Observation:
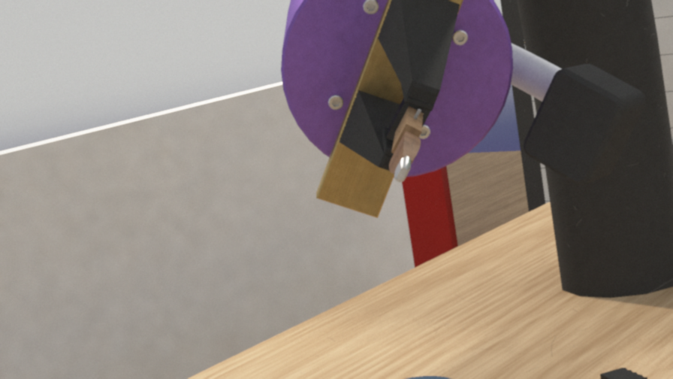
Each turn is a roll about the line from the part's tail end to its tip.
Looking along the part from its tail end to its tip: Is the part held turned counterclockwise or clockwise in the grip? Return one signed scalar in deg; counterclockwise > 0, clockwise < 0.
6

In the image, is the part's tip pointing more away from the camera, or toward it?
Toward

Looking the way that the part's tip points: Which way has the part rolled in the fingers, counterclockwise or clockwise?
Counterclockwise

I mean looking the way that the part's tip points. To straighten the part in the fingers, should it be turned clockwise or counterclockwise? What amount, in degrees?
Clockwise, 6°
